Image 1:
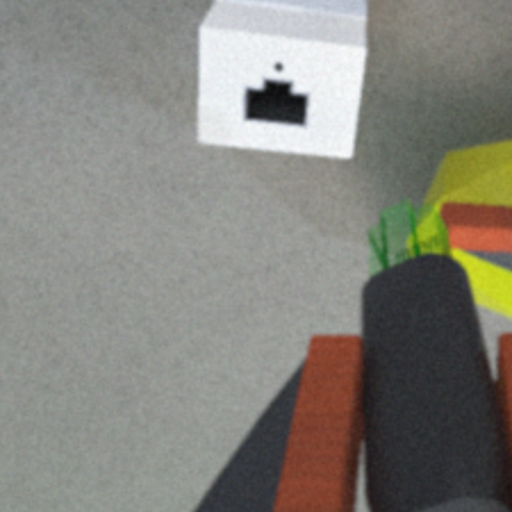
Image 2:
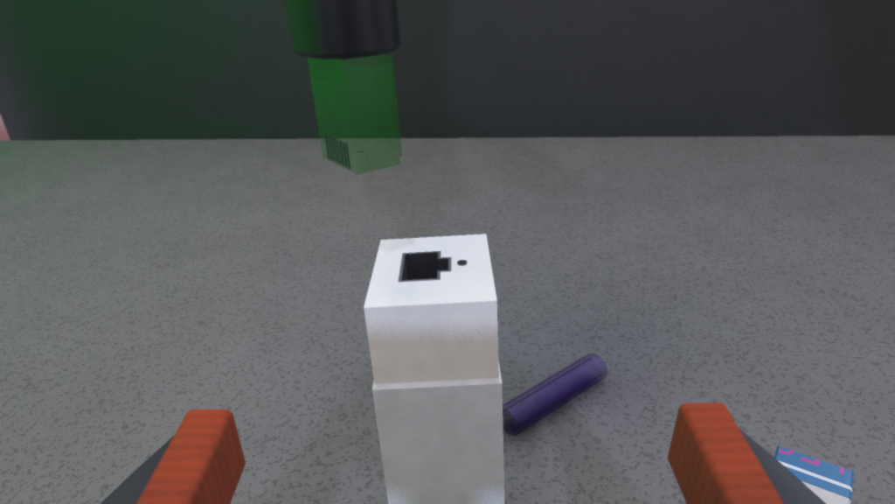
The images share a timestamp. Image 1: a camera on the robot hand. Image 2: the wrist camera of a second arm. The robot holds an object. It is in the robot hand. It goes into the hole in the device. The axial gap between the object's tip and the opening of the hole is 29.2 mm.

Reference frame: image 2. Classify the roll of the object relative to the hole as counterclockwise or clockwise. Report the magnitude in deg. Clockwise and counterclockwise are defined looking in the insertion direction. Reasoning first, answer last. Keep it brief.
Across its tip, its midline runs from (332, 168) to (387, 156)
Matched to the hole, that would run from (330, 164) to (391, 160)
So it's rolled about 34° counterclockwise
Answer: counterclockwise, 34°

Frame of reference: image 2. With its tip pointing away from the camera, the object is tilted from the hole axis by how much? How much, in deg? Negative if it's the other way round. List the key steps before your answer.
Tip at (360, 162)
10 mm back along its center line: (351, 90)
If it were straight, that would be at (351, 90)
The difference has a component of 0.0 px farther from the camera
At about 1.21 px/mm, that's 0.0 / 1.21 = 0.0 mm
Its rear end leans asin(0.0 / 10) = 0° that way
Answer: 0

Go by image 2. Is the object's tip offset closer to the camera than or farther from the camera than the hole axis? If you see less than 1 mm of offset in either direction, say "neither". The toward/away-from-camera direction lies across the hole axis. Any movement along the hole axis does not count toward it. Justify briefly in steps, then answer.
Image 2: tip at (360, 162), hole at (420, 265)
Image 1: tip at (407, 228), hole at (276, 107)
Let g be the gap along the axis, d the offset away from image 2's camera, and s the offset to the right in image 2
s ≈ -8.2 mm
In image 2 it looks 15.6 mm out along the axis: 0.9 g + 0.44 d + 0.02 s = 15.6
In image 1 it looks 25.1 mm across the axis (right is positive): -0.97 d - 0.25 s = 25.1
Solving: g = 29.1 mm, d = -23.8 mm
Answer: closer
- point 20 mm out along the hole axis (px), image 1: (264, 158)
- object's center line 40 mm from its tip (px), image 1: (433, 436)
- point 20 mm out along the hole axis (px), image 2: (412, 170)
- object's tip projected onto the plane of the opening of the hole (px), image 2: (382, 334)
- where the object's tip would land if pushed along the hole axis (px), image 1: (396, 144)
